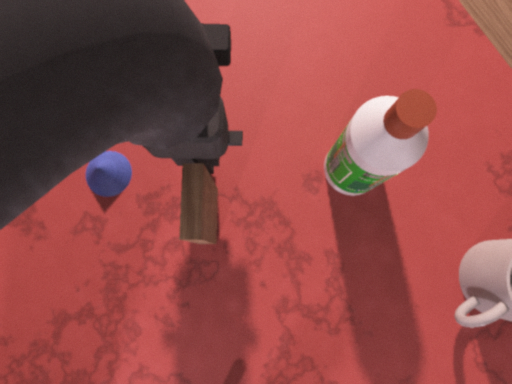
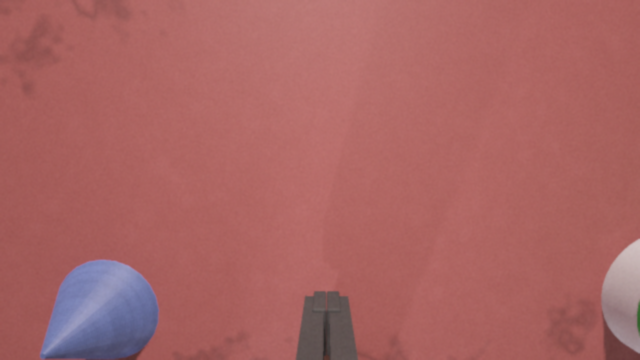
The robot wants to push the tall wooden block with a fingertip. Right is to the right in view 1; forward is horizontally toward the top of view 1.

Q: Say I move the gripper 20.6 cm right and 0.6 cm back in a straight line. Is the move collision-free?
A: No.
